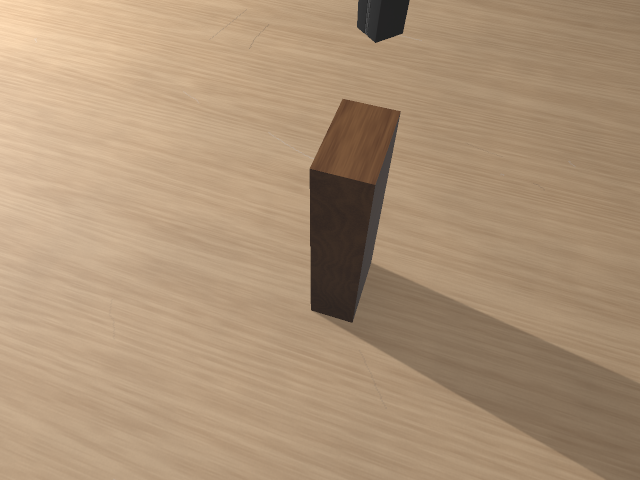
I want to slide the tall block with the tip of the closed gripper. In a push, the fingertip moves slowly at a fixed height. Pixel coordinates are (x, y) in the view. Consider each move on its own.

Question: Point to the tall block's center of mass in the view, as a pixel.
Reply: [348, 227]

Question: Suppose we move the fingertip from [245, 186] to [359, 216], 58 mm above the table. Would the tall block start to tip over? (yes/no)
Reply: yes

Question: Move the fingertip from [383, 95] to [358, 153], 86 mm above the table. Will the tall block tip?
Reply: Yes.
